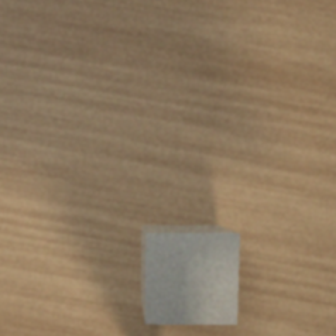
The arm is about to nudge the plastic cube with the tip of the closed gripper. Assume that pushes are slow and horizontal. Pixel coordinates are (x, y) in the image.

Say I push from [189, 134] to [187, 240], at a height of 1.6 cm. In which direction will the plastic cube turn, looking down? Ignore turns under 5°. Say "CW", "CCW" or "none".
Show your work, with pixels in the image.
In the image, it goes mostly down.
The center of mass is at [185, 270].
The push's line passes through the center of mass.
Pushing down, through the center of mass, slides it with almost no turn.
Answer: none
